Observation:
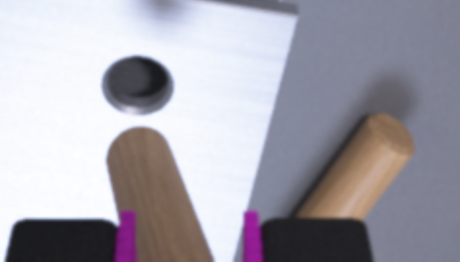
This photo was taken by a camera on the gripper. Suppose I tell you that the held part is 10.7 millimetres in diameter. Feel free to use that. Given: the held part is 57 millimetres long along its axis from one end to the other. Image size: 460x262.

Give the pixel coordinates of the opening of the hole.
(137, 86)
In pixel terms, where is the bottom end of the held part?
(138, 155)
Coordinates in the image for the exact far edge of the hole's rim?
(135, 111)
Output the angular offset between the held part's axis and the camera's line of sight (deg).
24 degrees
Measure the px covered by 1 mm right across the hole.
5.8
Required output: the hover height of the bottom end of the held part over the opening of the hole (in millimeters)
16.5 mm
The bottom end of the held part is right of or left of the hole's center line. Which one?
right
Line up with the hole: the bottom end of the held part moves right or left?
left
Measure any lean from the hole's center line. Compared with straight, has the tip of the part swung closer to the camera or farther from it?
farther
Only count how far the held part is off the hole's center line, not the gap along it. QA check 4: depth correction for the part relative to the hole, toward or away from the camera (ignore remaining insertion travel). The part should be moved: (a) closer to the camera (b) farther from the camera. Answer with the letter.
a
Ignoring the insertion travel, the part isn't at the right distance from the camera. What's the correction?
Bring it closer to the camera.
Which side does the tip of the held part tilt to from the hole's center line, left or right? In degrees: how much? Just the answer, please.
left, 9 degrees
